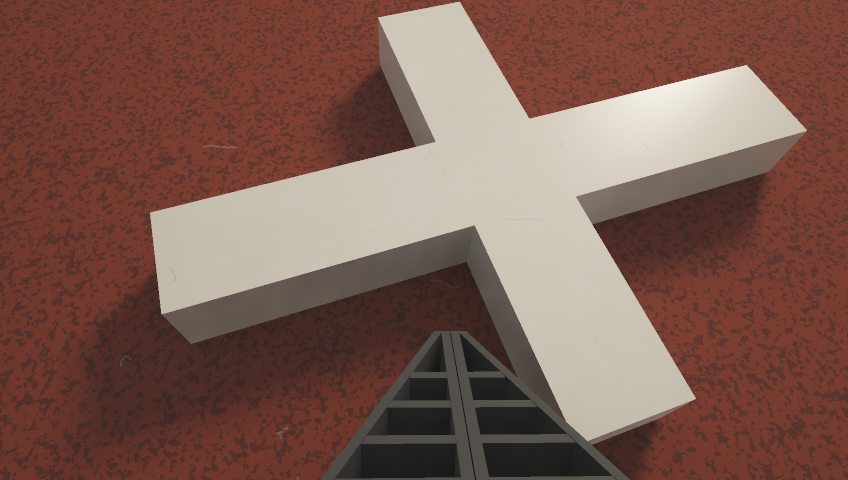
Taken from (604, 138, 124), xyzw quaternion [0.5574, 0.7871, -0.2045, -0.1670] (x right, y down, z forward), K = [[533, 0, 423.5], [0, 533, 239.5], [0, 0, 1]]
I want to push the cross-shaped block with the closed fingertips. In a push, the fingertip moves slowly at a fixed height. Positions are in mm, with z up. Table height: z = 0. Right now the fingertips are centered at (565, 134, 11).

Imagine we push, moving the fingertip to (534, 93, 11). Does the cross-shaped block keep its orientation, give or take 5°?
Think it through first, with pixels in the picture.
The push goes from (449, 353) to (331, 193).
In the picture, it goes mostly up.
The center of mass is at (498, 189).
The push's line passes left of the center of mass.
Pushing up, left of the center of mass, turns it clockwise.
Answer: No.

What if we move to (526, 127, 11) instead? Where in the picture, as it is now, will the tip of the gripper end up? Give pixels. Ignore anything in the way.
(465, 206)

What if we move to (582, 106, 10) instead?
(297, 384)
